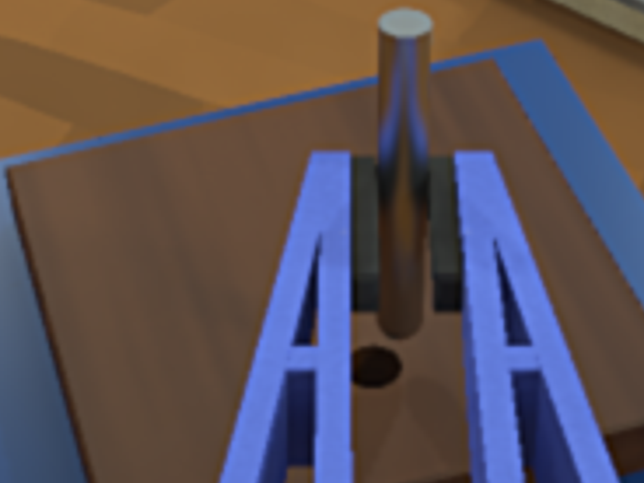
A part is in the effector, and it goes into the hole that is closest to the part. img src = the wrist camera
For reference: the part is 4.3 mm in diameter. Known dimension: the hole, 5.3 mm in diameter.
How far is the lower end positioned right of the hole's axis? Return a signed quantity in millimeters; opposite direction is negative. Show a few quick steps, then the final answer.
Lower end at (399, 334), hole at (373, 366)
Gap along the axis ≈ 2.7 mm
Pushed straight in, it lands at (399, 355)
Its miss has a component of 27.0 px right
Scale that way ≈ 11.05 px/mm
Offset = 27.0 / 11.05 = 2.4 mm
=> 2.4
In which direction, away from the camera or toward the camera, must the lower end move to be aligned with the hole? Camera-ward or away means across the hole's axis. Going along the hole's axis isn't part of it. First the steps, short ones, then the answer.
Lower end at (399, 334), hole at (373, 366)
Gap along the axis ≈ 2.7 mm
Pushed straight in, it lands at (399, 355)
Its miss has a component of 11.1 px away from the camera
Scale that way ≈ 8.21 px/mm
Offset = 11.1 / 8.21 = 1.4 mm
=> toward
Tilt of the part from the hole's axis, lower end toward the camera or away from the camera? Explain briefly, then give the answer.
Lower end at (399, 334)
30 mm back along its center line: (404, 52)
If it were straight, that would be at (394, 75)
The difference has a component of 24.9 px away from the camera
At about 7.71 px/mm, that's 24.9 / 7.71 = 3.2 mm
Its rear end leans asin(3.2 / 30) = 6° that way, so its lower end points toward the camera
=> toward
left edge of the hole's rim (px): (343, 367)
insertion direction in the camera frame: [0.03, 0.79, 0.62]
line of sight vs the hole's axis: 43°
